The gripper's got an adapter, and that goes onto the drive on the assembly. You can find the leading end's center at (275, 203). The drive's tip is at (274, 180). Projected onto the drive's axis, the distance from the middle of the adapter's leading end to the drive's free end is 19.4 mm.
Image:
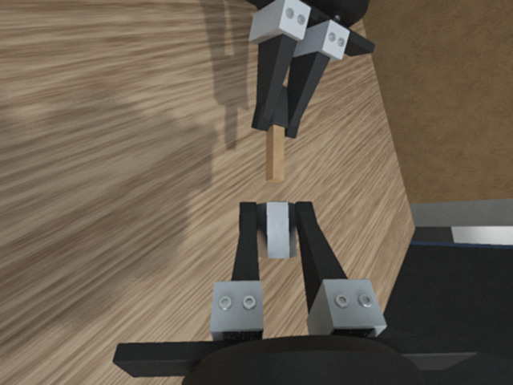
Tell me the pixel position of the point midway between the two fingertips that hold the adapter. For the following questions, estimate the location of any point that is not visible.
(275, 207)

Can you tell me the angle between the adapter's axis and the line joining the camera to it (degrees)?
84°

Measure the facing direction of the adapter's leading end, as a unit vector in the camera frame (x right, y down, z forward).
[-0.01, -0.99, 0.12]

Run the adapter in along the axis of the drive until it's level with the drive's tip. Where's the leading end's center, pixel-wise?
(275, 169)

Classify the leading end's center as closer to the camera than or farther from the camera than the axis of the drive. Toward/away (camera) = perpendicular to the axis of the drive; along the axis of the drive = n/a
Closer

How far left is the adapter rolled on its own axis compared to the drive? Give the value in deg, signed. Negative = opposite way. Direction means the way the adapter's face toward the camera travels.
0
